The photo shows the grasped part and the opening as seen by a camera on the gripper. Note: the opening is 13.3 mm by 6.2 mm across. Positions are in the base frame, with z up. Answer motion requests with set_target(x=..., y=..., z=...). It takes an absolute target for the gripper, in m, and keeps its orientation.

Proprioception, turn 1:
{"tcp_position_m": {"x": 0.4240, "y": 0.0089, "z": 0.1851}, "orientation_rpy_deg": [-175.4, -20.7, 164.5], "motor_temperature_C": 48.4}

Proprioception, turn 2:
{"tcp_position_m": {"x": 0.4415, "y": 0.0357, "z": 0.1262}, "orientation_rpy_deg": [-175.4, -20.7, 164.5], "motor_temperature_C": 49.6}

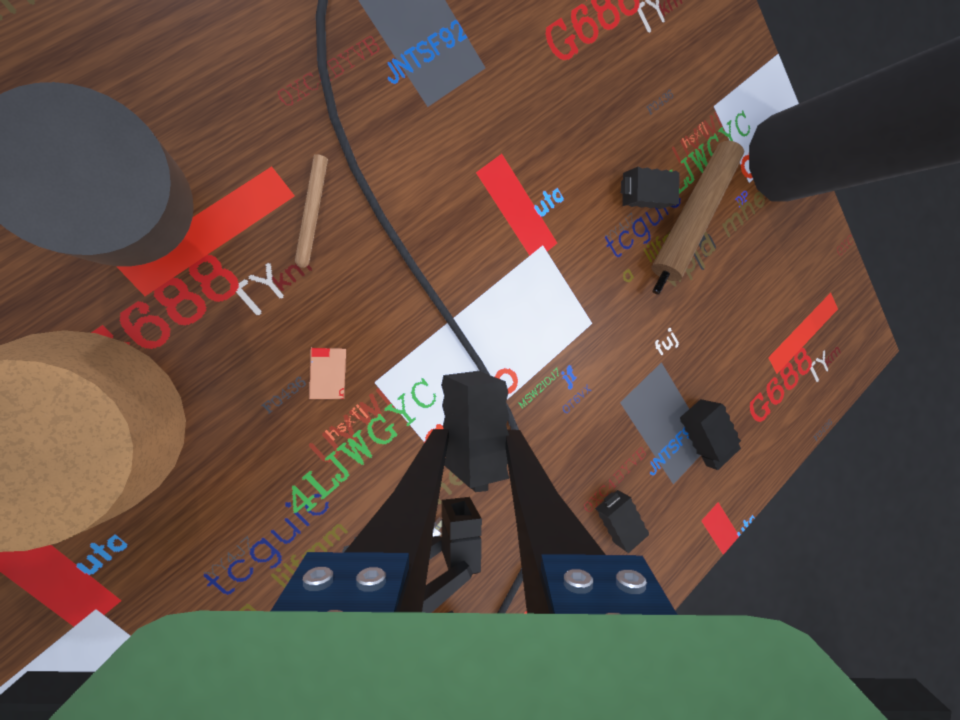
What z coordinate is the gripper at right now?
0.1262
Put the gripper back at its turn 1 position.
set_target(x=0.4240, y=0.0089, z=0.1851)
